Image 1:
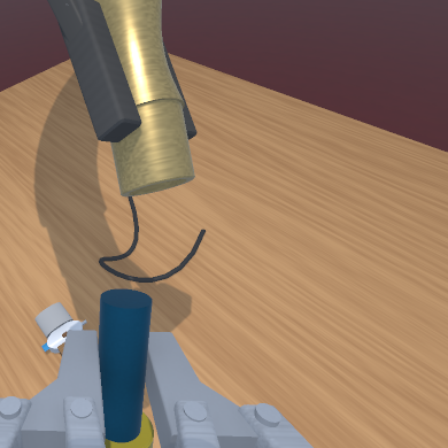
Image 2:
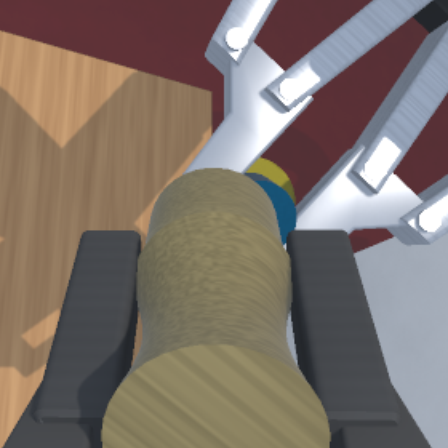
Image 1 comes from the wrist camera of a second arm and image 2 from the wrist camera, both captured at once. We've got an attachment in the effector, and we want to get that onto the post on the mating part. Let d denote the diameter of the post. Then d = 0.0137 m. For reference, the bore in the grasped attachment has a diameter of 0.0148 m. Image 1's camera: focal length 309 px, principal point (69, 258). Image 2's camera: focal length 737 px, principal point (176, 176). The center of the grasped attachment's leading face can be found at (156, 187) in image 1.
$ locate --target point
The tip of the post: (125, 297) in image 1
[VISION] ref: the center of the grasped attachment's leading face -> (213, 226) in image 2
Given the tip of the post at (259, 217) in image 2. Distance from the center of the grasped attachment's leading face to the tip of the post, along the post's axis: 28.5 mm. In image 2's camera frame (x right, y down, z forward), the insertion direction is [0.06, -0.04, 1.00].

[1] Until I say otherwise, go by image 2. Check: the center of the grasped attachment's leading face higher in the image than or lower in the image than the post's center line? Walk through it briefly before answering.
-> Leading end at (213, 226), post at (259, 217)
Gap along the axis ≈ 28.5 mm
Pushed straight on, it lands at (214, 209)
Its miss has a component of 7.5 px toward the top of the picture
Scale that way ≈ 5.43 px/mm
Offset = 7.5 / 5.43 = 1.4 mm
Answer: Higher

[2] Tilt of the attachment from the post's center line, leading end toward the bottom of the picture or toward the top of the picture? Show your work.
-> Leading end at (213, 226)
30 mm back along its center line: (214, 341)
If it were straight, that would be at (210, 258)
The difference has a component of 86.0 px toward the bottom of the picture
At about 9.36 px/mm, that's 86.0 / 9.36 = 9.2 mm
Its rear end leans asin(9.2 / 30) = 18° that way, so its leading end points toward the top of the picture
Answer: Up
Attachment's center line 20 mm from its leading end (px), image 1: (141, 109)
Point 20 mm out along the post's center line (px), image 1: (130, 223)
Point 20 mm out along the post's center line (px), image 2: (266, 229)
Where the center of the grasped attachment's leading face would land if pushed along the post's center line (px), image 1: (148, 292)
